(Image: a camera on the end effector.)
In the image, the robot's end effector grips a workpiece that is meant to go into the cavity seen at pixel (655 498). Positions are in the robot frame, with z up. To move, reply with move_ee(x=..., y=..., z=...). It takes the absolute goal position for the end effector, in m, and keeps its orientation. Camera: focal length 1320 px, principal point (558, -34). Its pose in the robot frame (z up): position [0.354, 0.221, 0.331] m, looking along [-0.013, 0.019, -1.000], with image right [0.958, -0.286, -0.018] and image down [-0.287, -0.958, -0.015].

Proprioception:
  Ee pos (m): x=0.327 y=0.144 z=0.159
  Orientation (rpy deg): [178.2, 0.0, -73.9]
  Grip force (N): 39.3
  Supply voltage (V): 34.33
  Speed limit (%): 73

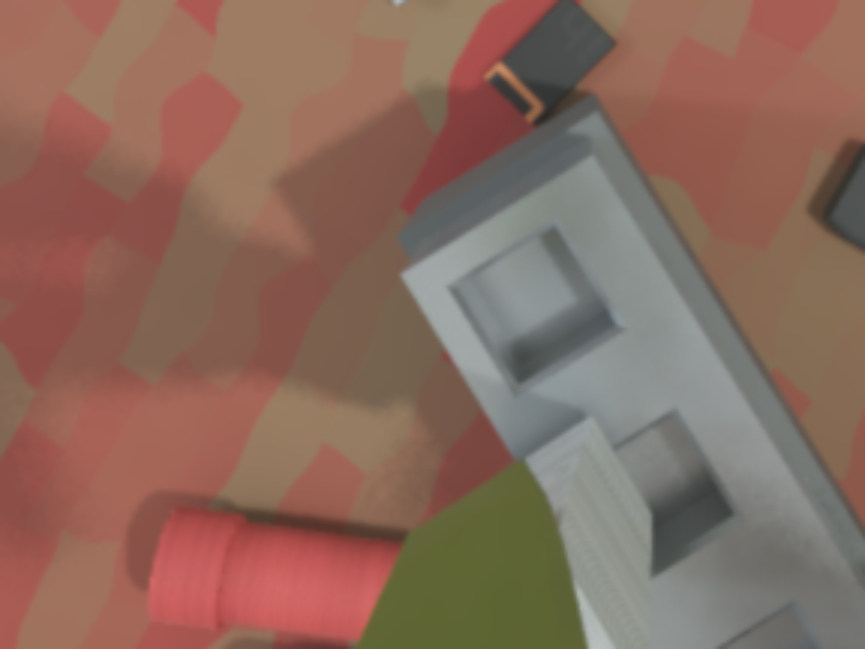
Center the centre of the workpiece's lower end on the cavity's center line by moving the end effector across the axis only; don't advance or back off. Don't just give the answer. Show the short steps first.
Now at x=0.327 y=0.144 z=0.159
Move by x=0.014 y=-0.006 z=0.000
x: 0.327 + 0.014 = 0.341
y: 0.144 - 0.006 = 0.138
z: 0.159 + 0.000 = 0.159
So: move_ee(x=0.341, y=0.138, z=0.159)
